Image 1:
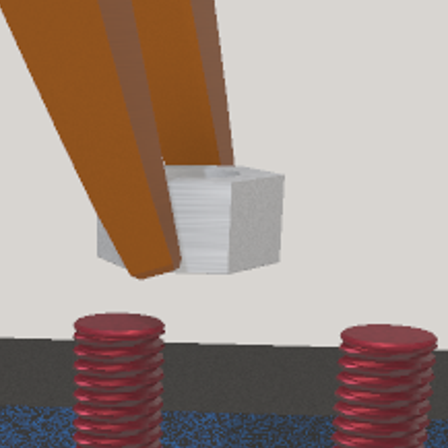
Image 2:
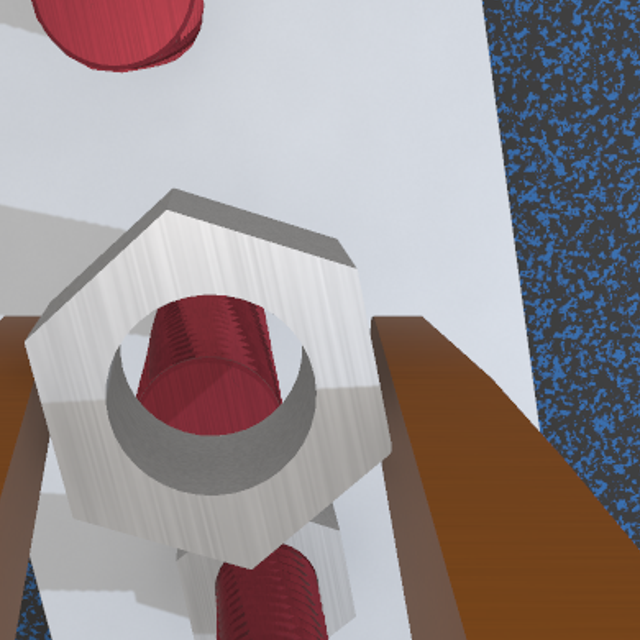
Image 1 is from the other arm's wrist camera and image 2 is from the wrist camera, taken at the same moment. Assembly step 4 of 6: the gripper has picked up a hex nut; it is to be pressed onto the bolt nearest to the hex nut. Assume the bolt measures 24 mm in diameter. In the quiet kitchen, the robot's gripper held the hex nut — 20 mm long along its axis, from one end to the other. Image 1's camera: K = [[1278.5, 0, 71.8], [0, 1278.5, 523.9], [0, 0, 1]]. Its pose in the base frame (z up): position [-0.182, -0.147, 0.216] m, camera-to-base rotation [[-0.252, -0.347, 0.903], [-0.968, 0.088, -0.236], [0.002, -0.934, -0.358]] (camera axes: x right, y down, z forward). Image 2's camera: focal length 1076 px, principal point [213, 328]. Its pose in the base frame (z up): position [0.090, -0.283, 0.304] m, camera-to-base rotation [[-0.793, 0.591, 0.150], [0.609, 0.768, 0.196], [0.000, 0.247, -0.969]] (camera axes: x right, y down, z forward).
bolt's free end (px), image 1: [119, 321]
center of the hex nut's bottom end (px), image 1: [186, 259]
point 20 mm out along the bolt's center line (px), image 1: [120, 241]
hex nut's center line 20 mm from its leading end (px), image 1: [189, 174]
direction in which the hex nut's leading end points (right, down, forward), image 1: [0.00, 0.93, 0.36]
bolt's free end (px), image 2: [208, 431]
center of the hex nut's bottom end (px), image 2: [211, 350]
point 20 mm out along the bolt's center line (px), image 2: [208, 482]
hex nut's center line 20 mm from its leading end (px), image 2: [211, 396]
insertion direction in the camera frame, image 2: [0.00, -0.25, 0.97]
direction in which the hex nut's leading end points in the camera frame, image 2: [0.00, -0.25, 0.97]
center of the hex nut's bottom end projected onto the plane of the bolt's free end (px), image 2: [211, 320]
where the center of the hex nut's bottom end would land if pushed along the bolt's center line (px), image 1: [184, 327]
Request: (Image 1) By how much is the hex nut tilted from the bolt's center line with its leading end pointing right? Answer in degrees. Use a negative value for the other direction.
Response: 0
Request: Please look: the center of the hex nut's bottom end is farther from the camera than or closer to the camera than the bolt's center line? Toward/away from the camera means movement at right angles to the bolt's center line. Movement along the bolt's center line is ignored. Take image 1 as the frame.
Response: closer
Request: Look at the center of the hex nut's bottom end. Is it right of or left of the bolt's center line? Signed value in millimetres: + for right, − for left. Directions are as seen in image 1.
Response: 16
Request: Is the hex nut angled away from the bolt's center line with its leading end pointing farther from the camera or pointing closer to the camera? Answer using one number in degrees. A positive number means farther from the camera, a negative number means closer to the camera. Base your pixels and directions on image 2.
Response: 0
